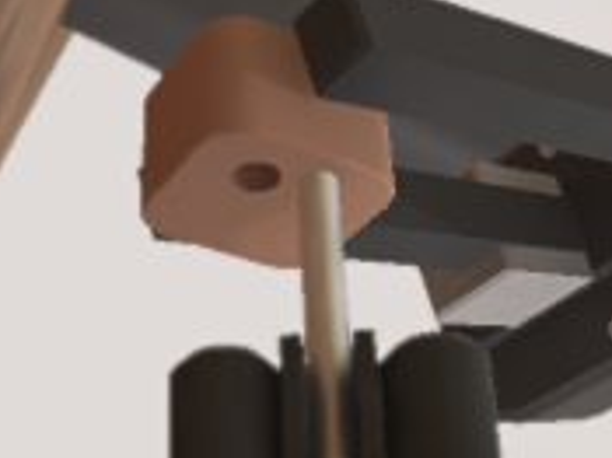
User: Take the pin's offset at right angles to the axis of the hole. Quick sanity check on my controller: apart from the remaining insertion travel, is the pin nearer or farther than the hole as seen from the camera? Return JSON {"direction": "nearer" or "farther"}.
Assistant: {"direction": "nearer"}
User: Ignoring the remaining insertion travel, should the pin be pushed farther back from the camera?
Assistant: Yes.
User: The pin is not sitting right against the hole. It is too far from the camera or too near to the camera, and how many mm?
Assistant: Too near to the camera, by 9.8 mm.
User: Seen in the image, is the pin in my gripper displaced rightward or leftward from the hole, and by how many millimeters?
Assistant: Rightward, 7.4 mm
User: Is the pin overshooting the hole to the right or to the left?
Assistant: right
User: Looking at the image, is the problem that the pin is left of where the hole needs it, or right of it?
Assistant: It's right of it.
